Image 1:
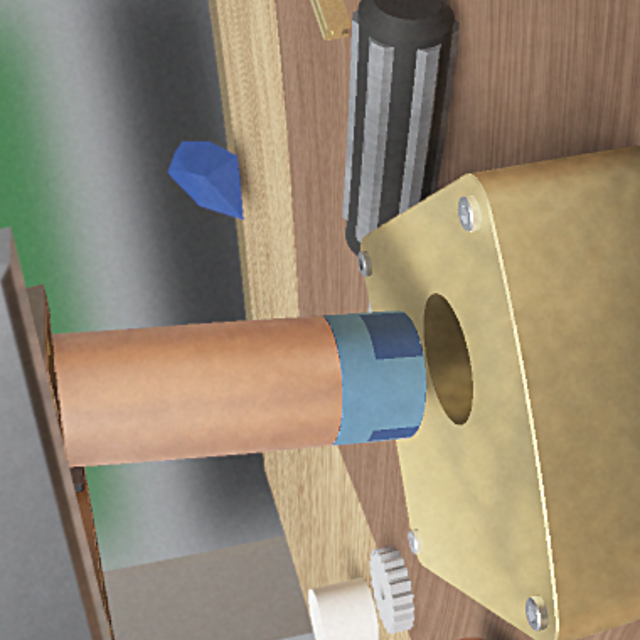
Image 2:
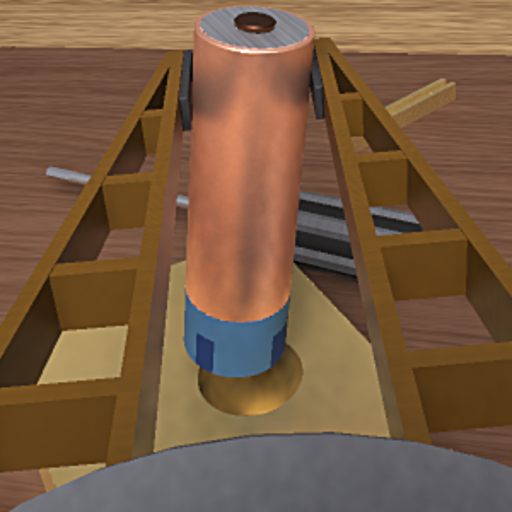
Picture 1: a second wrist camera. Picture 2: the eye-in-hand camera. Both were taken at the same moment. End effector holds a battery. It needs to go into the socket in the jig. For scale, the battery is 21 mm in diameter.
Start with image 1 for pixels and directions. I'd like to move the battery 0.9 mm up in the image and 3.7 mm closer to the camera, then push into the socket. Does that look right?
Not yet. Swing the battery's back end 7° down in the image and 4° farther from the camera, pivoting on its tip. Then make that move, and push it straight in.

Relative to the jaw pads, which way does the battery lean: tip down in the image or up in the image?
Down
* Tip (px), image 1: (404, 374)
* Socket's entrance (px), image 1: (447, 359)
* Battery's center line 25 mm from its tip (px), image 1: (257, 386)
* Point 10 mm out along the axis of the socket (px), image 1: (389, 371)
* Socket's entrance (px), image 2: (250, 373)
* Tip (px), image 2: (234, 339)
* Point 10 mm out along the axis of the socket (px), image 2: (246, 335)
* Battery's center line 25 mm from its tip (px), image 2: (241, 239)
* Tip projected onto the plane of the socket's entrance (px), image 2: (237, 364)
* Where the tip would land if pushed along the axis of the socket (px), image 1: (441, 366)

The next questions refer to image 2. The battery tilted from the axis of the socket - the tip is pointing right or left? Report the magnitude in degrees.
8° left

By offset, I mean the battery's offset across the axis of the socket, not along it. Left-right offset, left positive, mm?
2.4 mm
